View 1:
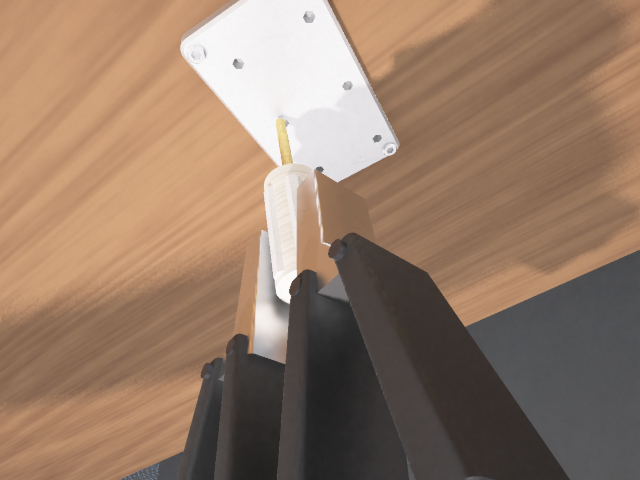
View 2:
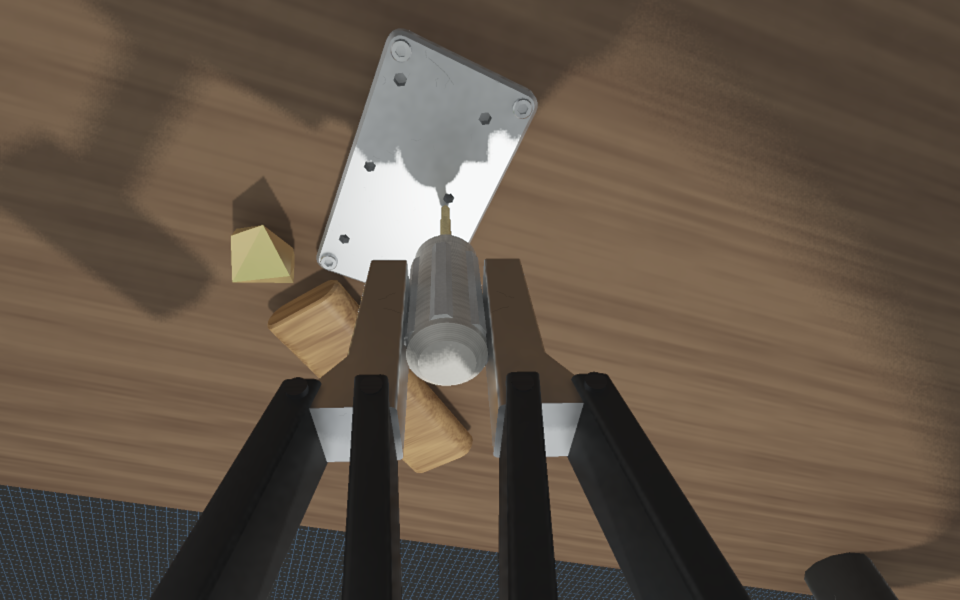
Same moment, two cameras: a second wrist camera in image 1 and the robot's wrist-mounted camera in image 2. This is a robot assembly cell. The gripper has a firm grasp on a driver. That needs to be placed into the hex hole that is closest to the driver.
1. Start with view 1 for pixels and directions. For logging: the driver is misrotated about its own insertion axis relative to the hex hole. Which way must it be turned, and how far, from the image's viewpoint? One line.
clockwise 24 degrees

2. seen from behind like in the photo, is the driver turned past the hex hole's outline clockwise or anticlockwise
anticlockwise

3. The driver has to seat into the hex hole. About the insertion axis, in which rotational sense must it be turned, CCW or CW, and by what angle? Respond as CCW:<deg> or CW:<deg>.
CW:24

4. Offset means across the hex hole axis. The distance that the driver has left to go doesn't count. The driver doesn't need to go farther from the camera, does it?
Yes, it does.

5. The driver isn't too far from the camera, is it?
No, it isn't.

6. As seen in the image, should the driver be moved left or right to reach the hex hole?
Right
